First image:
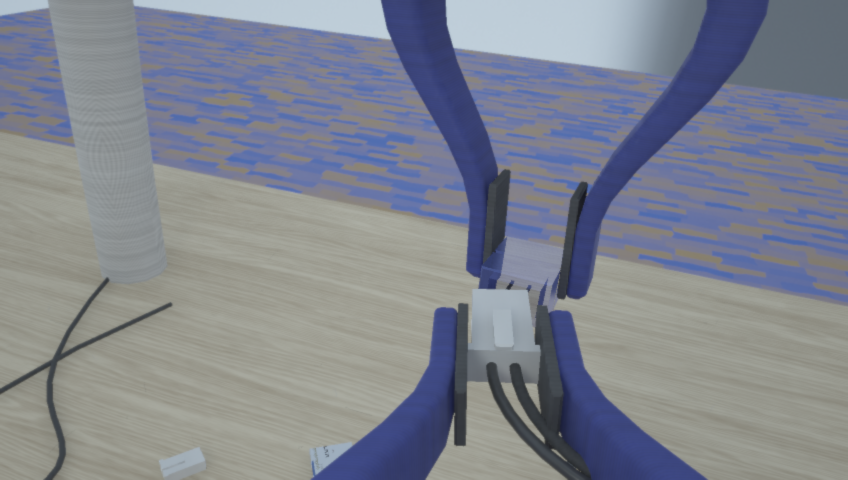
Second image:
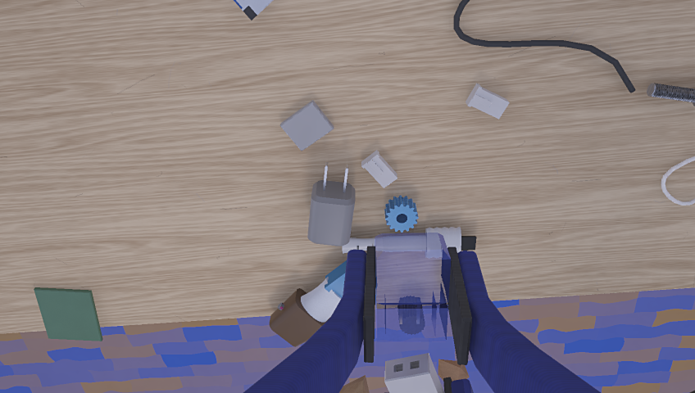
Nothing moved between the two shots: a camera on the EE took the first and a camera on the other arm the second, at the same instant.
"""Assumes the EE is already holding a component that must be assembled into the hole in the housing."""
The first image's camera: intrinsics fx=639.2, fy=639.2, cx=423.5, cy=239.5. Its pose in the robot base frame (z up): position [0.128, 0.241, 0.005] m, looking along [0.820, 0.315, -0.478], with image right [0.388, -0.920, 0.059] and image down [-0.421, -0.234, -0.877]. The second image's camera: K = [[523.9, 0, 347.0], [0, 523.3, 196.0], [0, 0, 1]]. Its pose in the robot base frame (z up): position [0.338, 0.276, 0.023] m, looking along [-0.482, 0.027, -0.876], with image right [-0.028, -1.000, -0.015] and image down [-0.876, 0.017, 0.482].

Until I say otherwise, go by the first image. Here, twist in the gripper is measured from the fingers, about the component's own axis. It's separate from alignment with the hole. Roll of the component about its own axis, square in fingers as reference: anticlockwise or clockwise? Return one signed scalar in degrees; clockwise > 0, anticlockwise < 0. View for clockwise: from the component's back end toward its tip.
0
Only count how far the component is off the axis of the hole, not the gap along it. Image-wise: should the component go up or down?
Down
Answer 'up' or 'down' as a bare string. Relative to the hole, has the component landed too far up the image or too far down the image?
up
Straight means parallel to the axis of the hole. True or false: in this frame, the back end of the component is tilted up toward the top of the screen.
False
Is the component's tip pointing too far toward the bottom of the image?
No
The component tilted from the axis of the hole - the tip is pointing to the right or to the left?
Left
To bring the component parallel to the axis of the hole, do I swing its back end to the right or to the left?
Left
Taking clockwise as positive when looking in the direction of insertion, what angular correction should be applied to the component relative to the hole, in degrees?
6°
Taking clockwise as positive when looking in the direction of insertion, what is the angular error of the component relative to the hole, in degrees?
-6°
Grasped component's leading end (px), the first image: (499, 302)
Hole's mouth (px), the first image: (511, 298)
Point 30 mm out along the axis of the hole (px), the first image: (469, 363)
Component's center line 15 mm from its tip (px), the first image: (501, 344)
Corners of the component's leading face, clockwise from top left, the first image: (472, 288), (527, 289), (525, 316), (471, 315)
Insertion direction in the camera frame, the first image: [0.38, -0.32, 0.87]
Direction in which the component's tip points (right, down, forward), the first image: [0.07, -0.45, 0.89]
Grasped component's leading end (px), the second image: (406, 366)
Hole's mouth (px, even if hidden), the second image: (409, 328)
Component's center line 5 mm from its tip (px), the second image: (412, 380)
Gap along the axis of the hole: 9 mm
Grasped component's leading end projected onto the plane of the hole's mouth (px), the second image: (407, 335)
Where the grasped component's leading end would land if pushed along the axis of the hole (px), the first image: (510, 285)
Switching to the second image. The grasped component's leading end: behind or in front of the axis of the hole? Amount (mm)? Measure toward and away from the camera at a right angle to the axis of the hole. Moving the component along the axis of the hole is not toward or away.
3 mm in front
